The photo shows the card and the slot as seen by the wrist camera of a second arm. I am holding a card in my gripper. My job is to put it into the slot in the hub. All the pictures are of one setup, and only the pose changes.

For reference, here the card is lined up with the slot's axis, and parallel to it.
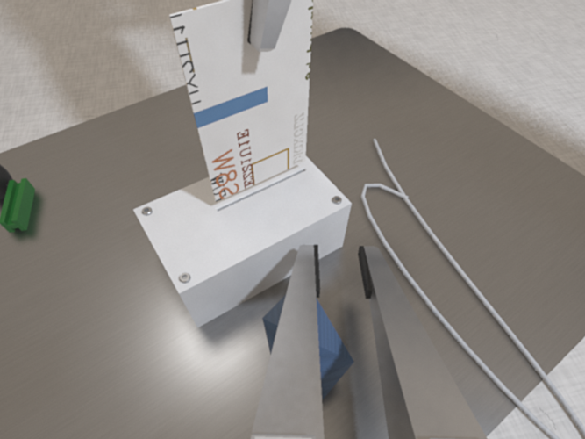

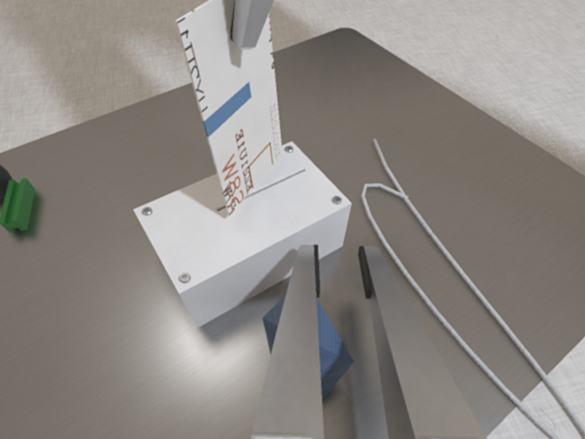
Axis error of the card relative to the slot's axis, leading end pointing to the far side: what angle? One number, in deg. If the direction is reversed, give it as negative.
-6
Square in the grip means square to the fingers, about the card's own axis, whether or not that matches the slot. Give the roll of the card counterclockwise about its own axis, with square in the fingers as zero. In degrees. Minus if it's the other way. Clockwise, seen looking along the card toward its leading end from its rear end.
29
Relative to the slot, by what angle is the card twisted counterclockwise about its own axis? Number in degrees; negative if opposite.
29
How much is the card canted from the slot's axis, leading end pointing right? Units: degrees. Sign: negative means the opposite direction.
3
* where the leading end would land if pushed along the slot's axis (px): [257, 187]
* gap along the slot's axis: 3.7 mm

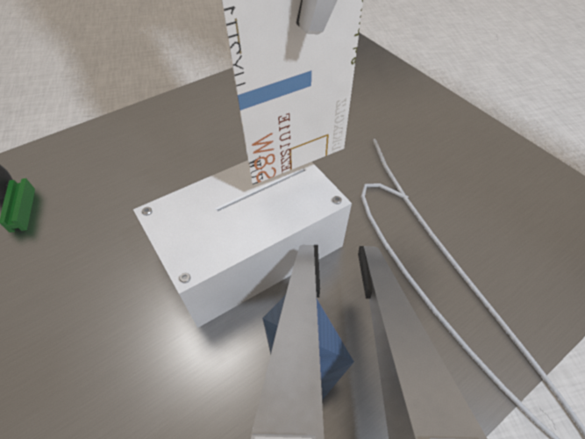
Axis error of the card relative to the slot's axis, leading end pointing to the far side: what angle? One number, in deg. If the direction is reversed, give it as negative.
2
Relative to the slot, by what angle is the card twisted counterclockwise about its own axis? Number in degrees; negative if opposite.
-5
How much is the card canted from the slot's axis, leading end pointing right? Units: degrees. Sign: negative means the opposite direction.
2
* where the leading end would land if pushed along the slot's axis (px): [299, 180]
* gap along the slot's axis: 10.6 mm

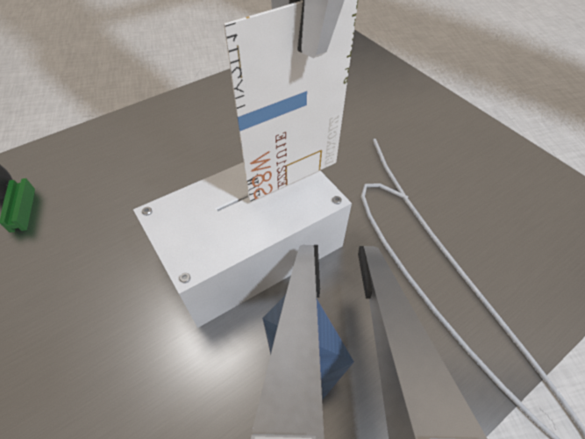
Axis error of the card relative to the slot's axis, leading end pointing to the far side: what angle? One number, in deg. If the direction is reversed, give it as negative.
1
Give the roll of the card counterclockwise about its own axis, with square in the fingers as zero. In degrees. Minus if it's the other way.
-14
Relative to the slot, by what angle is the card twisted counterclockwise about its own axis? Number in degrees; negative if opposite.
-1
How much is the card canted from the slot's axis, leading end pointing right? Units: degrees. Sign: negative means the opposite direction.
0
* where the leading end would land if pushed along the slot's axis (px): [294, 185]
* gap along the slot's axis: 3.0 mm

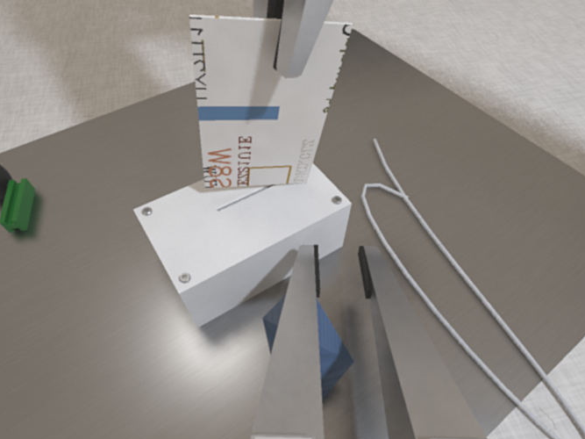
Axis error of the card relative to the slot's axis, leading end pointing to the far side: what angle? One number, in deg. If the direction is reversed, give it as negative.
6
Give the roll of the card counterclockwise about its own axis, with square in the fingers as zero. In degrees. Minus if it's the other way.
-22
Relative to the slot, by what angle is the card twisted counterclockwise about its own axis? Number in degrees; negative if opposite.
-22
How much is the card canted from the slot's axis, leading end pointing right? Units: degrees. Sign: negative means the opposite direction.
-7
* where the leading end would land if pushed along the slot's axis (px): [257, 189]
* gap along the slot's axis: 3.4 mm

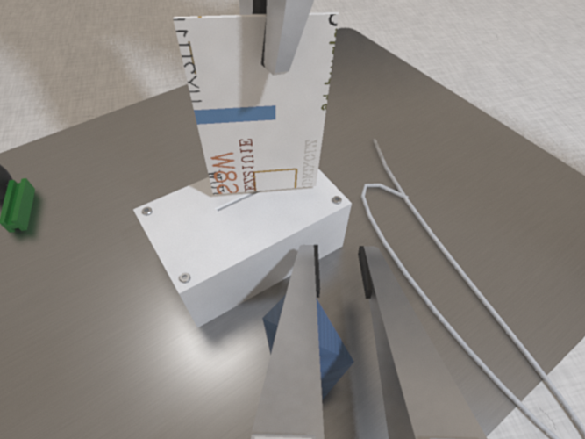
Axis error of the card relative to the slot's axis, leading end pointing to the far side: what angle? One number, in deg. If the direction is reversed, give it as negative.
2
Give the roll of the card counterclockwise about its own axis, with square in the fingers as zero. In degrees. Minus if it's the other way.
-25
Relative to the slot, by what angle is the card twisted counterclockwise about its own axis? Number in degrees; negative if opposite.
-25
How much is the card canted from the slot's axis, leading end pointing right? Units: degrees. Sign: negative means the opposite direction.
-1
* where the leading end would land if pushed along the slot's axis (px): [265, 193]
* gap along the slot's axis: 2.9 mm

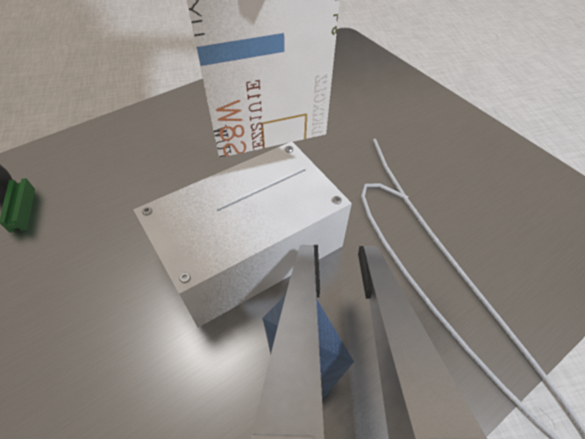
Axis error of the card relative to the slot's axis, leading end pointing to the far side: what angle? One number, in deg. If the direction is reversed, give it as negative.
0
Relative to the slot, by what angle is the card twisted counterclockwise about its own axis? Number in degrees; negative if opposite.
-14
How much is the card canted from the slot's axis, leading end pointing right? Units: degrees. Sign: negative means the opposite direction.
0
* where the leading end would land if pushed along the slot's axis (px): [275, 183]
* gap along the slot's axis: 25.8 mm

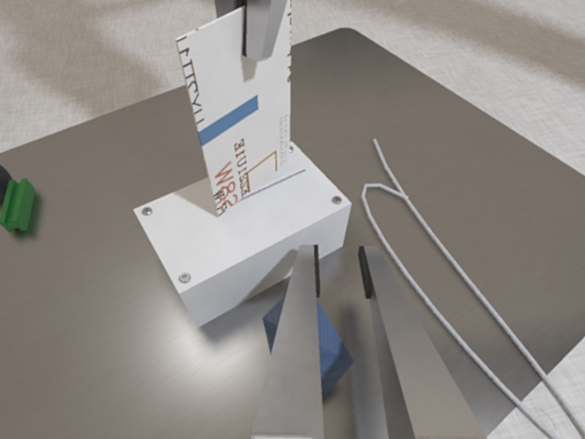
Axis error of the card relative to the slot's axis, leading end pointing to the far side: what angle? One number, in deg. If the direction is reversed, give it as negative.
0
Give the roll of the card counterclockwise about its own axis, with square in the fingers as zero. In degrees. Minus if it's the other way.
-4
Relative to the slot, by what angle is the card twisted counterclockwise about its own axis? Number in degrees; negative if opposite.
16
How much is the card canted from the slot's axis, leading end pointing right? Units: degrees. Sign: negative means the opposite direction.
0
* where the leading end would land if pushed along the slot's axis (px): [255, 188]
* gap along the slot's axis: 1.4 mm
